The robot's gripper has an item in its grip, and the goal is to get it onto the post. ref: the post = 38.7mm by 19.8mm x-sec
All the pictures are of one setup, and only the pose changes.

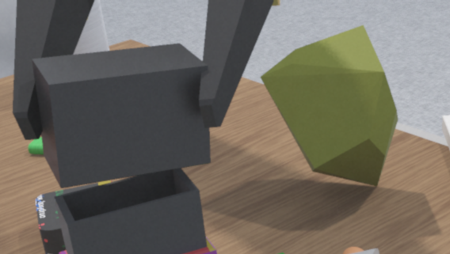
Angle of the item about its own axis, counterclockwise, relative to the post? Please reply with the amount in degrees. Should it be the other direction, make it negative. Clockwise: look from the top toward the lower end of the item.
1
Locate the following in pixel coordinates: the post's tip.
(126, 193)

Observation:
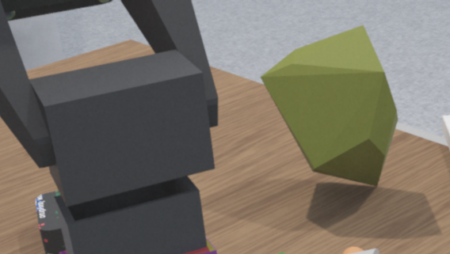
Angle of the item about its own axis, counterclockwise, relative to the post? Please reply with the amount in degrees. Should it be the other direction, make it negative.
0
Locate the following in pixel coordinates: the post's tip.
(126, 193)

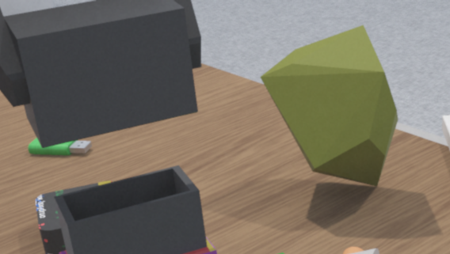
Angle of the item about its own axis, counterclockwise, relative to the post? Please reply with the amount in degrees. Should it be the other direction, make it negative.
0
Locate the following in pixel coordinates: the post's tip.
(126, 193)

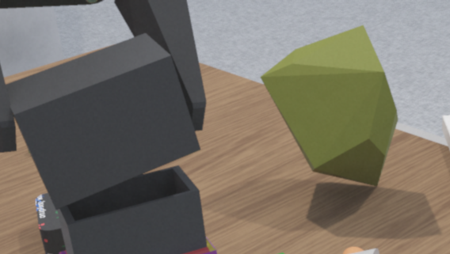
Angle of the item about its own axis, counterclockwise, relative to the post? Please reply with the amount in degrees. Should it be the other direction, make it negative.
0
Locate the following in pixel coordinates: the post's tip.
(126, 193)

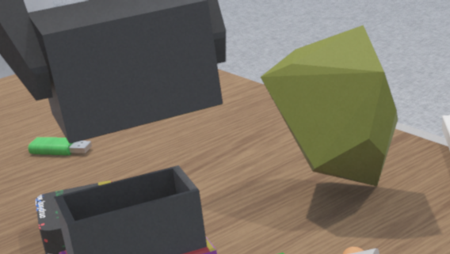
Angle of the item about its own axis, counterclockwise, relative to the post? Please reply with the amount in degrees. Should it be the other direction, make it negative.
0
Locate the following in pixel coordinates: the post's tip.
(126, 193)

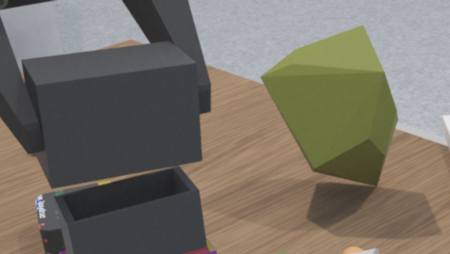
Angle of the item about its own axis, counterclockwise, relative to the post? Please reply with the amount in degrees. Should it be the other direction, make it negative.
0
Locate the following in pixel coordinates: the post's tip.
(126, 193)

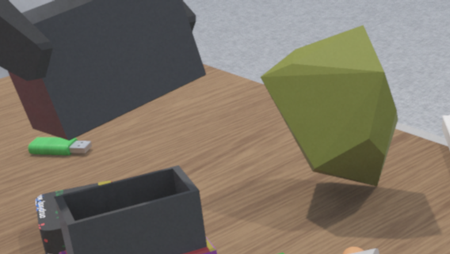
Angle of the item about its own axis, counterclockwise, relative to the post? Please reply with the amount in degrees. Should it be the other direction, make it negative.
14
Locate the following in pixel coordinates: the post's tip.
(126, 193)
